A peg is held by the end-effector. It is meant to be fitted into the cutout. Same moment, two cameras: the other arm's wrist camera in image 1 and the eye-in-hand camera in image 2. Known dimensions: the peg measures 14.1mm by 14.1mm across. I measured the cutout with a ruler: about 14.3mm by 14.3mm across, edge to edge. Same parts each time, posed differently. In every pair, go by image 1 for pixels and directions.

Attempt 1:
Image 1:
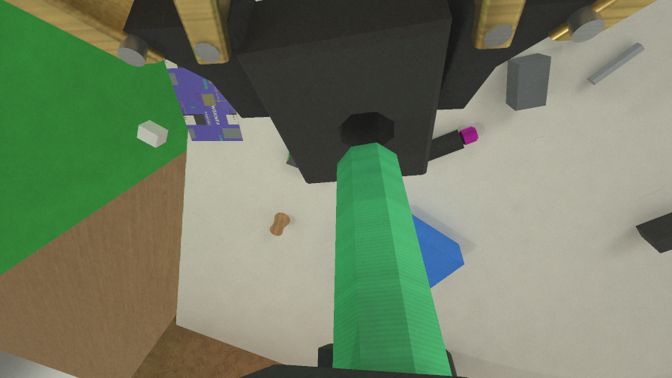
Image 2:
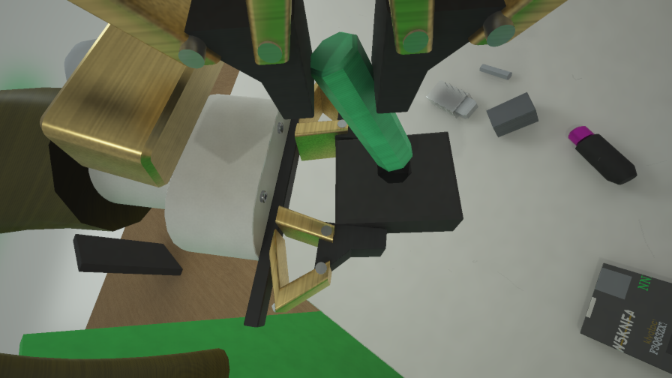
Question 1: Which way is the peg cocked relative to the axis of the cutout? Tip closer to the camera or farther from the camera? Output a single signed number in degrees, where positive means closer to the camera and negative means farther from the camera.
-20

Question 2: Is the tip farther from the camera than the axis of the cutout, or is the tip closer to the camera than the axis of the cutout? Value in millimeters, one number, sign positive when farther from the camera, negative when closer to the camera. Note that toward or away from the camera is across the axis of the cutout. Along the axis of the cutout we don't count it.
0.0

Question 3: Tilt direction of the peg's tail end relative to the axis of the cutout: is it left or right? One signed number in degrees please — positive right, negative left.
+3

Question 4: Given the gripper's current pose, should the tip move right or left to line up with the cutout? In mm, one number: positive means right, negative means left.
+0.1

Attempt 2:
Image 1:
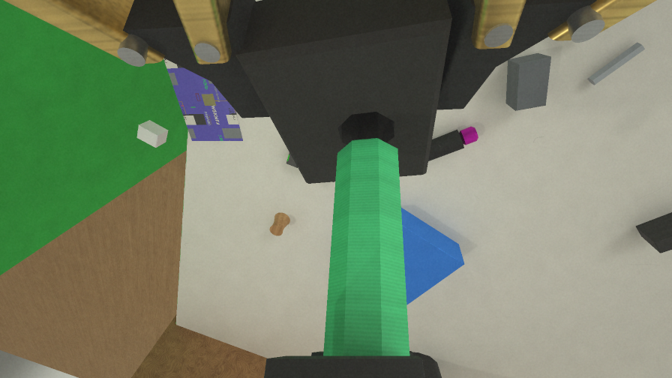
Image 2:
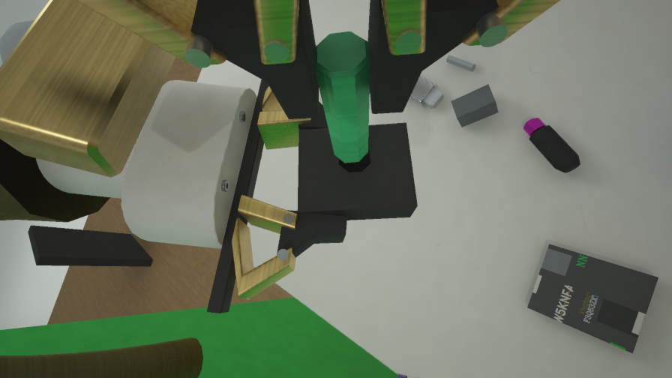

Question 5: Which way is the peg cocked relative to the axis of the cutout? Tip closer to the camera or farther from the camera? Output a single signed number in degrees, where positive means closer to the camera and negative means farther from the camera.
-1

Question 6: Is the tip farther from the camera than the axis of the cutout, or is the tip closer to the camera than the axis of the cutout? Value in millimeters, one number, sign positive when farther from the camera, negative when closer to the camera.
-1.5

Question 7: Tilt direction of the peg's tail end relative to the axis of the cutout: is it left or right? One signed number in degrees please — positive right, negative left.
-2

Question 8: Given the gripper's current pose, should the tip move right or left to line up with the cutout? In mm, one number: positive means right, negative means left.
-0.2
